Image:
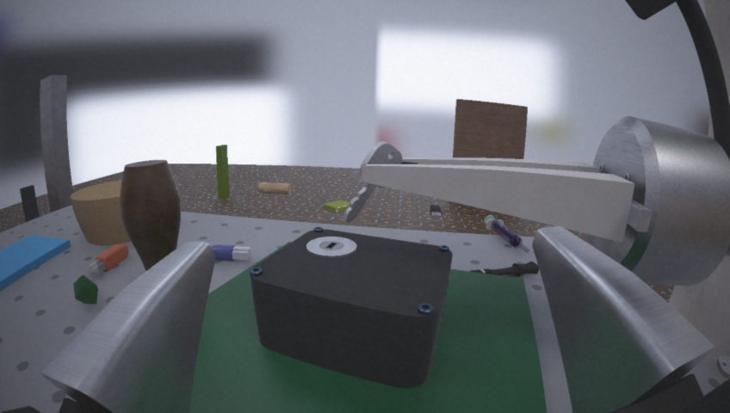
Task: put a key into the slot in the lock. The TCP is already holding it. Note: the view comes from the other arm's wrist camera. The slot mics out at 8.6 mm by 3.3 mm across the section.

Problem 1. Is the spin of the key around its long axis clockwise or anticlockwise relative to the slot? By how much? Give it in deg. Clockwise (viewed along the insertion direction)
Can't tell exactly from this view: probably between 48.0° clockwise and 16.0° clockwise. A closer look or another angle would help.
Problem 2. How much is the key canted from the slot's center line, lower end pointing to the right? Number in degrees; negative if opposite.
-31.7
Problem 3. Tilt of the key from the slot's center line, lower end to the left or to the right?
Left
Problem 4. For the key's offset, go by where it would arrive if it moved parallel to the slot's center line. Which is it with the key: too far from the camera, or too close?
Too close to the camera, 4.2 mm.
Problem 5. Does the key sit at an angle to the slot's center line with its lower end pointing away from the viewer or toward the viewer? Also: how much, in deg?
7.4° toward
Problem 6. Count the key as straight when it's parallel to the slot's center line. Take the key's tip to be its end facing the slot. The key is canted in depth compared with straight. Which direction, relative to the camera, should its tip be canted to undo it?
Away from the camera
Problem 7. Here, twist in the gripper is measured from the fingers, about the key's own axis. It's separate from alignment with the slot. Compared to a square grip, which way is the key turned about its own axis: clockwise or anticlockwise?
Clockwise
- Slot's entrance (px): (331, 245)
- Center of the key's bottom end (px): (345, 221)
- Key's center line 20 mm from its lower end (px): (366, 189)
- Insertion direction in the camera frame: [-0.03, 0.96, 0.27]
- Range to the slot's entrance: 18.2 cm
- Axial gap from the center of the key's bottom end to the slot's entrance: 15.8 mm
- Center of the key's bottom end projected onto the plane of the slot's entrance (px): (345, 248)
